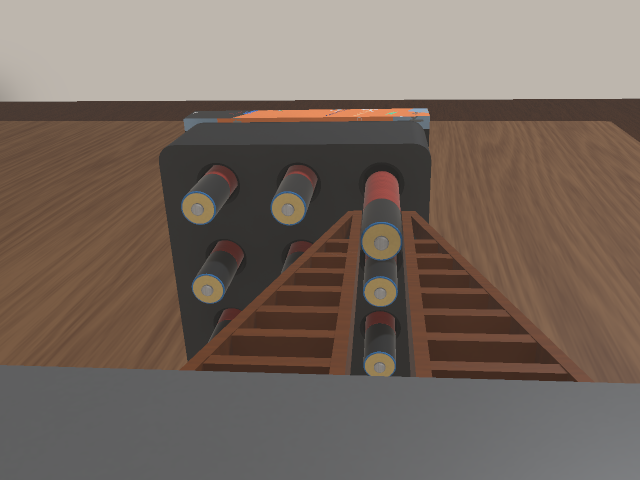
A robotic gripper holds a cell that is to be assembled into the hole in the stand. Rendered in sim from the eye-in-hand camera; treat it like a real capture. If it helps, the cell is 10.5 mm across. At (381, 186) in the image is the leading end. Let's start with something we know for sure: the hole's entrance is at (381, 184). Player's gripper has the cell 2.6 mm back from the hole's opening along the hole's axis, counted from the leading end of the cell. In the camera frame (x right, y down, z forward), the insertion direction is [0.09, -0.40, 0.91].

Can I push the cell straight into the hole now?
Yes. It's lined up and straight, so guide it straight in.
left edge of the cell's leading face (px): (365, 186)
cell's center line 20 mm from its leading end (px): (381, 208)
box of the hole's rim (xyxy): [362, 165, 401, 202]
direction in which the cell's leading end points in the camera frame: [0.09, -0.40, 0.91]
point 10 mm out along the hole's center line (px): (381, 194)
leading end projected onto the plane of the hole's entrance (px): (381, 184)
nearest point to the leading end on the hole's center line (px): (381, 186)
